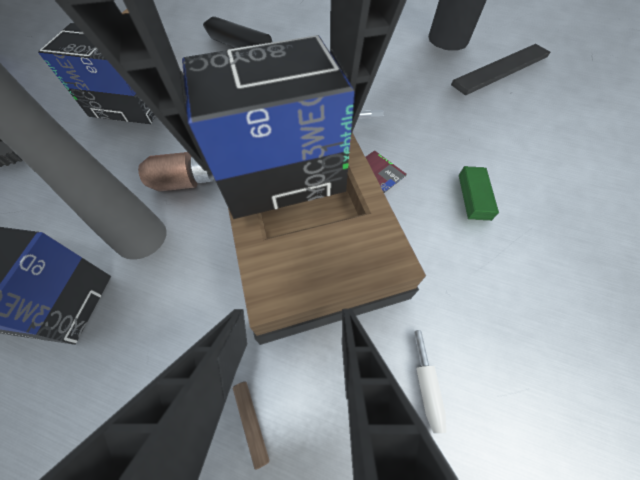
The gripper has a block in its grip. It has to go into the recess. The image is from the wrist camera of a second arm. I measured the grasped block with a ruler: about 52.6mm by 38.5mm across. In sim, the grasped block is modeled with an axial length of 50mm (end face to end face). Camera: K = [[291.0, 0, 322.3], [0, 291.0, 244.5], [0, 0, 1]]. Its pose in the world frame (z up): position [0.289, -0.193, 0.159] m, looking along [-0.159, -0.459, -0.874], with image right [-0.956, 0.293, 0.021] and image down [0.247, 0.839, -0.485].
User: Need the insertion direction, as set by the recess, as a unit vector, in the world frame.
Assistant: [0.00, 0.00, -1.00]
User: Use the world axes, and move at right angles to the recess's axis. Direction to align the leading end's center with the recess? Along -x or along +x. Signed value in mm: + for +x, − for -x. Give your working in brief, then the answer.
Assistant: Move right ≈ 12.2 mm, along [-0.98, 0.18, 0.00]
Move to the far side ≈ 3.2 mm, along [-0.18, -0.98, 0.00]
x: 12.2 × -0.98 + 3.2 × -0.18 = -12.5 mm
Final answer: -12.5
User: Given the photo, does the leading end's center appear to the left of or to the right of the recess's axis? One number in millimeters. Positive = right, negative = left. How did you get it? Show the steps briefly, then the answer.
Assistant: Leading end at [282, 176], recess at [307, 194]
Gap along the axis ≈ 18.6 mm
Pushed straight in, it lands at [285, 200]
Its miss has a component of 22.3 px left
Scale that way ≈ 1.83 px/mm
Offset = 22.3 / 1.83 = 12.2 mm
Final answer: -12.2
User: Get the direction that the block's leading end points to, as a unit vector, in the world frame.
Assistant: [-0.02, 0.05, -1.00]
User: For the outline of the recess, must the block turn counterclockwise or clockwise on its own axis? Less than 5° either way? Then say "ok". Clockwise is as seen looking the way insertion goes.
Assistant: ok
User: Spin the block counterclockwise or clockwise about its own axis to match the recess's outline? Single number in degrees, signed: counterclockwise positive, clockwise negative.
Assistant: 0
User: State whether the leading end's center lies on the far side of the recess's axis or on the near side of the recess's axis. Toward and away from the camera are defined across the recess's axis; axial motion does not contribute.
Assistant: Near side
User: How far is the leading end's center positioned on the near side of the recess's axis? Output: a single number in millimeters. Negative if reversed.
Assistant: 3.2
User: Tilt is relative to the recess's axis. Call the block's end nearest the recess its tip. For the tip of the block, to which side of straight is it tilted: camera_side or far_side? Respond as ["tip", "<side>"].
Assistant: ["tip", "camera_side"]
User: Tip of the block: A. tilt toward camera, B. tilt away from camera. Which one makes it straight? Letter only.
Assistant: B
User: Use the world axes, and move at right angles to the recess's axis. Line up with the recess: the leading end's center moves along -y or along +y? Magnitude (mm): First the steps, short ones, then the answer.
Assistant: Move right ≈ 12.2 mm, along [-0.98, 0.18, 0.00]
Move to the far side ≈ 3.2 mm, along [-0.18, -0.98, 0.00]
y: 12.2 × 0.18 + 3.2 × -0.98 = -0.9 mm
Final answer: 0.9 mm -y
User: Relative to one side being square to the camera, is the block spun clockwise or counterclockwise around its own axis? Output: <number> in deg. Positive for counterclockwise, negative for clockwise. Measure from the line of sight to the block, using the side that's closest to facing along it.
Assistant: 5
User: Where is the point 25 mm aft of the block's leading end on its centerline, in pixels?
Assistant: [274, 133]
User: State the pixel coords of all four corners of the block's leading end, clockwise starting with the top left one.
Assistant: [225, 163], [320, 142], [343, 192], [235, 218]
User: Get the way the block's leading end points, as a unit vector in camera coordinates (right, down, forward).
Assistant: [0.02, 0.52, 0.86]
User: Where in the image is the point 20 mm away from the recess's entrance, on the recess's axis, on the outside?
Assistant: [306, 168]
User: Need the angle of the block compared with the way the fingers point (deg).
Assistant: 3
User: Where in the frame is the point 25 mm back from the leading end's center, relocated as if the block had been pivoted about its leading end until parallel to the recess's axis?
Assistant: [276, 135]
